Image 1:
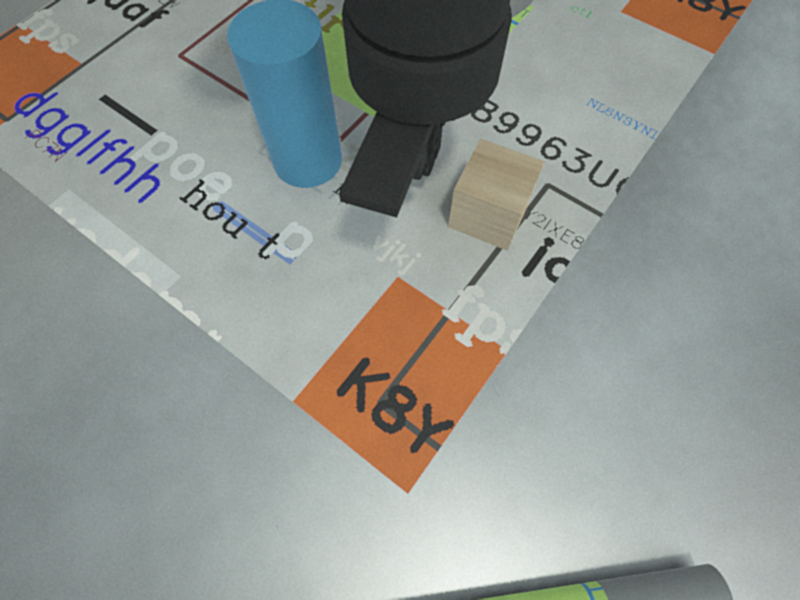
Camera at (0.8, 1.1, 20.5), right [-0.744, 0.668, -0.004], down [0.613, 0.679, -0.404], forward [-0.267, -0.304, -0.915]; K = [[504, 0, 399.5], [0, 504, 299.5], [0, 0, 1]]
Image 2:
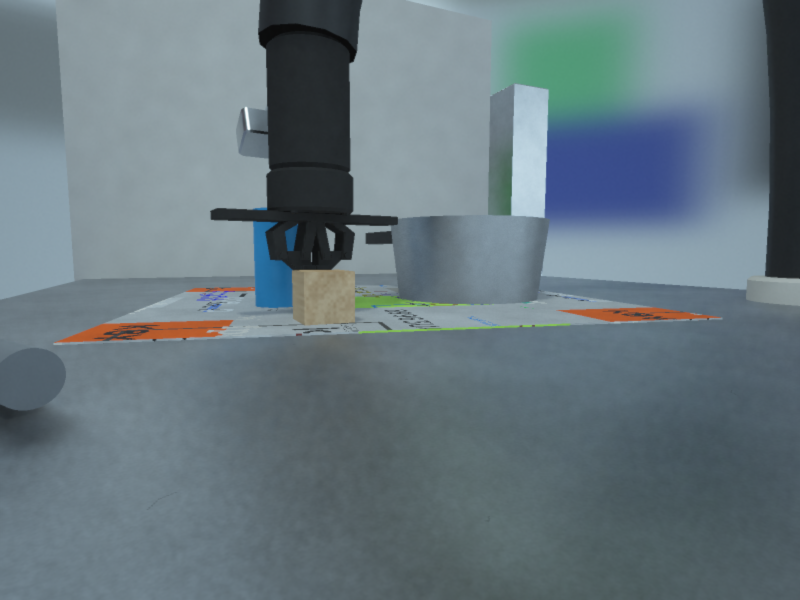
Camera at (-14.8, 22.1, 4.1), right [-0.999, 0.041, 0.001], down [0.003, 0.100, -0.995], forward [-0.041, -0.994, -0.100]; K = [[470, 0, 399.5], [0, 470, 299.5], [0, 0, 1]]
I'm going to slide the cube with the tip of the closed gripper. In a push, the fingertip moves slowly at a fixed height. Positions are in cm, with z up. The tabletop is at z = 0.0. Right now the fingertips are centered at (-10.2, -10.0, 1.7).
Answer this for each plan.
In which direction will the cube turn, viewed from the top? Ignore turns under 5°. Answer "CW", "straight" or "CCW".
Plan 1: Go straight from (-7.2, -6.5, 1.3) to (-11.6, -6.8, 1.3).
CW
